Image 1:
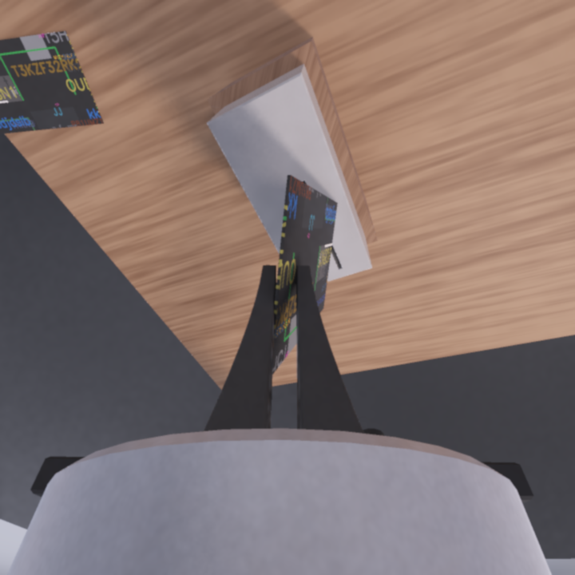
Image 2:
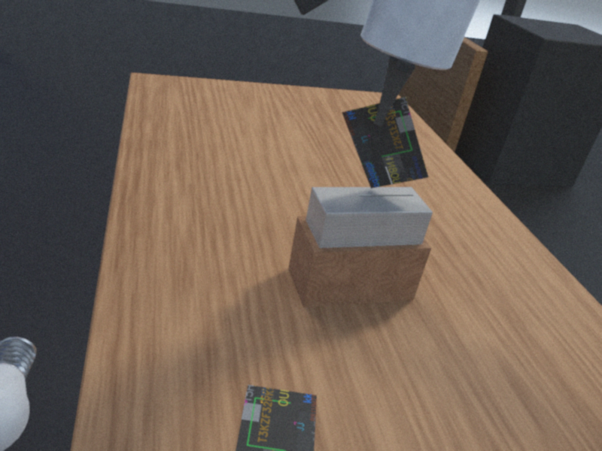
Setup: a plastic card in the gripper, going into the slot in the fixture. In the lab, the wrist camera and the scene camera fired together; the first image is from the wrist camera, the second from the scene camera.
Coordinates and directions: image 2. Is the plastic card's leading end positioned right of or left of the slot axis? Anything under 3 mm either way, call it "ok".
Right

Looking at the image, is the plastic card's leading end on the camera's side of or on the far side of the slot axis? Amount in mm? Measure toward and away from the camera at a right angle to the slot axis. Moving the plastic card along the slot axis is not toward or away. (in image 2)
Far side, 4.5 mm

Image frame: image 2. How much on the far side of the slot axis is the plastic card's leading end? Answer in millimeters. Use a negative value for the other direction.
4.5

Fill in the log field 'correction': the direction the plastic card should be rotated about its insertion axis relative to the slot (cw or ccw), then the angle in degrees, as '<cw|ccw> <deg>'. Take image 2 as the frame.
ccw 26

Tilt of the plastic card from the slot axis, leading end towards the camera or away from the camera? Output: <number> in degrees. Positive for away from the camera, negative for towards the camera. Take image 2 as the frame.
17

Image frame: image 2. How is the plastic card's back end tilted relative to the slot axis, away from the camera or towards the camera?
Towards
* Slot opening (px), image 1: (323, 229)
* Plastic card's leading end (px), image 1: (329, 257)
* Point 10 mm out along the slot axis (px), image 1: (323, 238)
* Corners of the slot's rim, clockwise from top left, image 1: (300, 182), (304, 180), (342, 268), (338, 269)
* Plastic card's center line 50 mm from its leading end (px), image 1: (308, 268)
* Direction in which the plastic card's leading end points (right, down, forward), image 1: [0.28, -0.17, 0.95]
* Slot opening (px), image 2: (386, 195)
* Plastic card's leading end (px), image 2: (399, 183)
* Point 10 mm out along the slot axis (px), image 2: (389, 186)
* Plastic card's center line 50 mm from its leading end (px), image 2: (384, 139)
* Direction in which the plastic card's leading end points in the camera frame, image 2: [0.36, 0.70, 0.62]
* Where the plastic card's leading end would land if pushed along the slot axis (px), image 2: (395, 195)
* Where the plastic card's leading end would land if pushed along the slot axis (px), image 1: (328, 243)

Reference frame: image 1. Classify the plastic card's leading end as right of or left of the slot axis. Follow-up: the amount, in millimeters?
Right, 2.7 mm

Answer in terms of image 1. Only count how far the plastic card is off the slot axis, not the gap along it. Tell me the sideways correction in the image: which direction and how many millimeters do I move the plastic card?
Left, 2.7 mm

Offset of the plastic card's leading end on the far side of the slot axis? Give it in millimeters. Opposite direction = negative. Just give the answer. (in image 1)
8.9

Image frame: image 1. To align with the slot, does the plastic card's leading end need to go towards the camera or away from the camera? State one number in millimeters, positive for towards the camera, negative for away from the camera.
8.9
